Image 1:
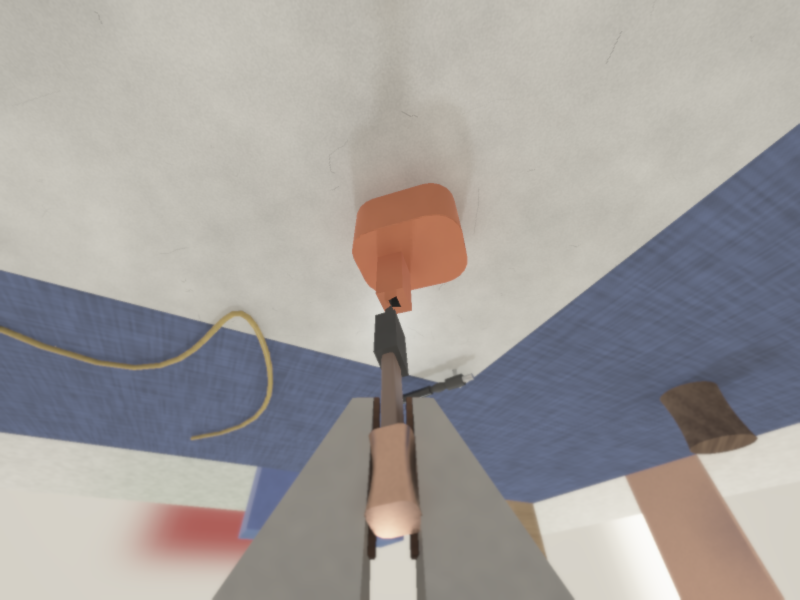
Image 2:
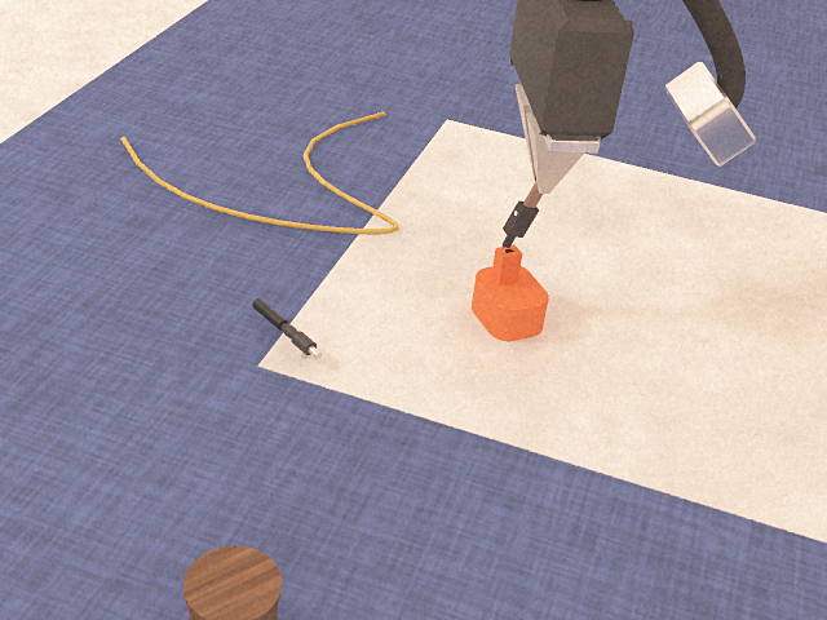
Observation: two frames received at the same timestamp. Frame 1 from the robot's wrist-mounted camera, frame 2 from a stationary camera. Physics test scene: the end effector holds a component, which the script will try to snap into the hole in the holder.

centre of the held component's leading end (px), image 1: (390, 311)
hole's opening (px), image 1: (394, 302)
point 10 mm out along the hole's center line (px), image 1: (394, 325)
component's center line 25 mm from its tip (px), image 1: (391, 356)
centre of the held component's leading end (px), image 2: (504, 246)
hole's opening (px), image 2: (509, 250)
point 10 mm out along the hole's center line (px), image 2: (511, 235)
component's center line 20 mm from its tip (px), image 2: (522, 217)
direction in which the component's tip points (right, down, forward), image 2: [-0.41, 0.74, 0.54]
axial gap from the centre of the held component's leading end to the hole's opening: 2.1 mm
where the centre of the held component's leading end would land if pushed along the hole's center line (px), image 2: (504, 249)
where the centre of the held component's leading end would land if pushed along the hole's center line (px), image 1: (390, 307)
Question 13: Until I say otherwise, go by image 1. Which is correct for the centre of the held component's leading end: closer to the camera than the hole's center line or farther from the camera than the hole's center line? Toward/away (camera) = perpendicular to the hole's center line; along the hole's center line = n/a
farther
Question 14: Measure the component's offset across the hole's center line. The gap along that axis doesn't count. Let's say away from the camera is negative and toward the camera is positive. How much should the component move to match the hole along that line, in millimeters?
+2.4 mm
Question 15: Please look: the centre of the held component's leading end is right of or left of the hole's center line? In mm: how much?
1.5 mm left
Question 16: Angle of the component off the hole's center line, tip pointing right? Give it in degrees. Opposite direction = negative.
-1
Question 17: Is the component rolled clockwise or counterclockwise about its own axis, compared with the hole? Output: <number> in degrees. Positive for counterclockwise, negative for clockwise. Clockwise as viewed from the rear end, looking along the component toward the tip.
0
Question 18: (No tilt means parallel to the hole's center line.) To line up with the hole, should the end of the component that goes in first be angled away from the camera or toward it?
toward
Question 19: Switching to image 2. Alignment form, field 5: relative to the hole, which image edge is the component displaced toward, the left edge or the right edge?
Left edge
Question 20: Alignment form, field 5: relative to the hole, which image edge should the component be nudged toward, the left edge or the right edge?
Right edge
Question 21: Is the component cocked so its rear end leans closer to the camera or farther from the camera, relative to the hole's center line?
farther
